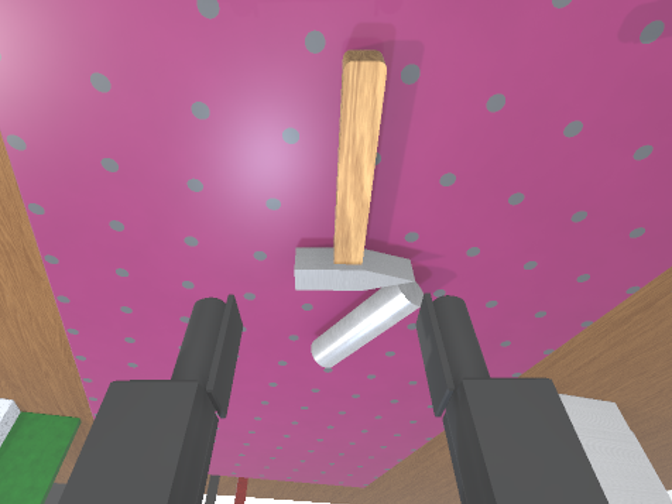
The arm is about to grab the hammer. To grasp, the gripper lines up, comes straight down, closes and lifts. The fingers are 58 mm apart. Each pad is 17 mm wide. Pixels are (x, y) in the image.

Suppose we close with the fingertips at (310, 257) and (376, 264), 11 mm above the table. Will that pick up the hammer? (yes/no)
no
